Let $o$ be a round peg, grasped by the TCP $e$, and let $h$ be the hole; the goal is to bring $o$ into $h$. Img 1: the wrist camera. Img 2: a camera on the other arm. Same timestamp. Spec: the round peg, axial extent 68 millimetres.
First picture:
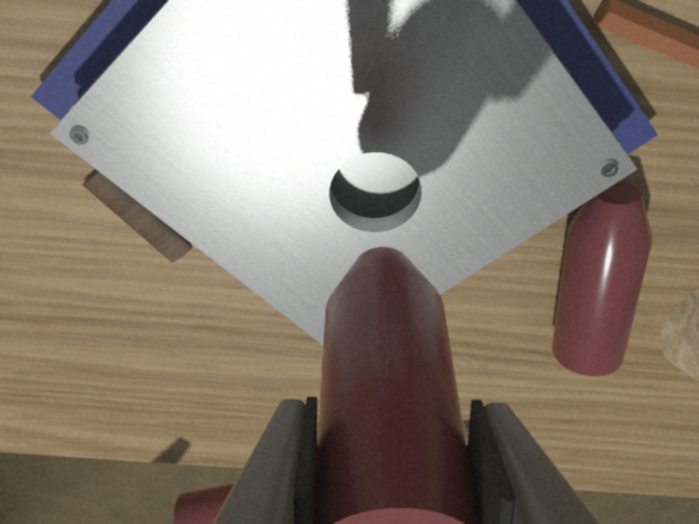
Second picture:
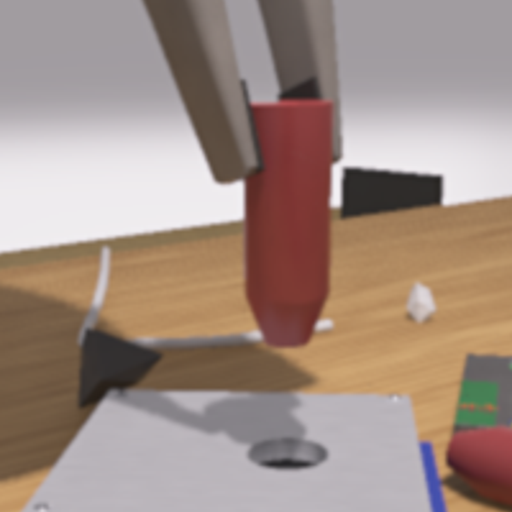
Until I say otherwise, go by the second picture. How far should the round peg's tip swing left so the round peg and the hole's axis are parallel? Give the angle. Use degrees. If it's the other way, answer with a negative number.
0
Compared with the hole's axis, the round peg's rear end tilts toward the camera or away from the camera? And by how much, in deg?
0°
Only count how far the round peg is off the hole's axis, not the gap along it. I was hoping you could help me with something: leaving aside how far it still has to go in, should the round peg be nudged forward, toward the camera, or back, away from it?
forward
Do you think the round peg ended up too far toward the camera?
No
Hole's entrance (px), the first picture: [375, 194]
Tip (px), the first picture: [382, 270]
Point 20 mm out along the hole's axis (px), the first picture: [376, 236]
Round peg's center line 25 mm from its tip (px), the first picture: [386, 348]
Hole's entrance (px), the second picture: [287, 453]
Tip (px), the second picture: [286, 341]
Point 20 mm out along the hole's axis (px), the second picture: [287, 392]
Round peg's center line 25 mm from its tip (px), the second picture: [287, 258]
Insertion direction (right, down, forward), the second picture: [0.03, 0.94, 0.34]
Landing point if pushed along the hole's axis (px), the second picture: [287, 451]
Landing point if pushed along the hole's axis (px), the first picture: [378, 190]
